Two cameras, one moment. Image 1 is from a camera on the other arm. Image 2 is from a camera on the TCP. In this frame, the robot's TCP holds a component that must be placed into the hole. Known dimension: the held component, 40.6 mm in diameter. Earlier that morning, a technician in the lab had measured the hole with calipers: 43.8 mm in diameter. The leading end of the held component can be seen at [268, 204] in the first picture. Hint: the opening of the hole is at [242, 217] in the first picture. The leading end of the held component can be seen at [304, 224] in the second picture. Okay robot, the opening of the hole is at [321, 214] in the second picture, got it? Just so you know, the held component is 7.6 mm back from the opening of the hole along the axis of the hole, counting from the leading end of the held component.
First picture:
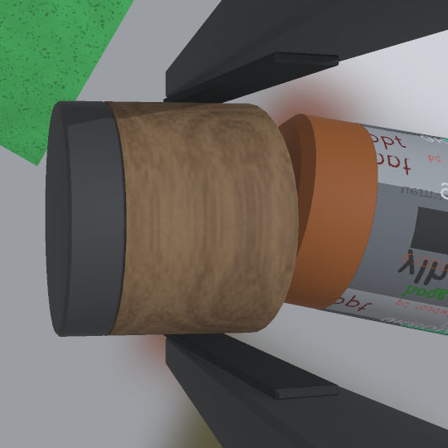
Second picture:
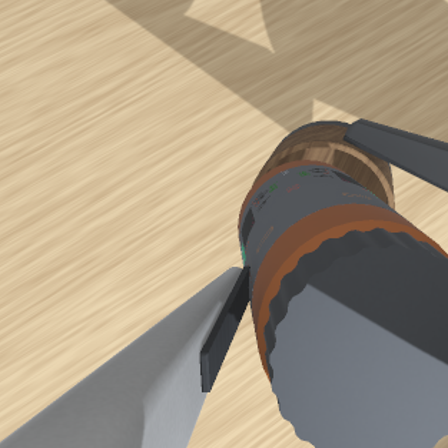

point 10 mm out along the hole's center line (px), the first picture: [287, 217]
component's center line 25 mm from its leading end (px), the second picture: [317, 244]
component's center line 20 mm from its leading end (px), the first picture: [362, 221]
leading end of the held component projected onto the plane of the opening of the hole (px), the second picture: [307, 216]

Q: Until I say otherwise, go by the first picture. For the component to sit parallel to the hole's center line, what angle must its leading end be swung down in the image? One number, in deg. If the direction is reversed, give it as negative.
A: 11

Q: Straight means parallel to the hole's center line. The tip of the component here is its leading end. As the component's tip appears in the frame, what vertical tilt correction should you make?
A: Tip tilted down

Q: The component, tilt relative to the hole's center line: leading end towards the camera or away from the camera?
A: away

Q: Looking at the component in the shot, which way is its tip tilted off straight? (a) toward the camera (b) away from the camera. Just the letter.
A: b
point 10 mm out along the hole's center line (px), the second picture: [318, 224]
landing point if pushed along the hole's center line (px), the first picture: [234, 204]

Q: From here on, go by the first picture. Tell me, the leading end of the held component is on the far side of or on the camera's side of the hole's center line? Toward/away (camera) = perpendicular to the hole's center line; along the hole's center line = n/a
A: far side

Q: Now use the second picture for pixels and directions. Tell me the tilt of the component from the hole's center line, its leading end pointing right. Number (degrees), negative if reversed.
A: -12

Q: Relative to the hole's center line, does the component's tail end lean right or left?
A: right

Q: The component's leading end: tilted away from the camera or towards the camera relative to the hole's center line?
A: away

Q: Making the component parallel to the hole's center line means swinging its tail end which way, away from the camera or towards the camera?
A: away
